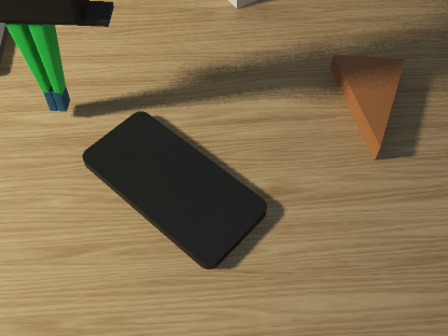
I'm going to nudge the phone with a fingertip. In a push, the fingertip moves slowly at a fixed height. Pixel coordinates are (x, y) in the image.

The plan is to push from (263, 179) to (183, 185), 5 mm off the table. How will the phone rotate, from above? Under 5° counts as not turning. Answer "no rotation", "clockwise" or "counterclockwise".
clockwise
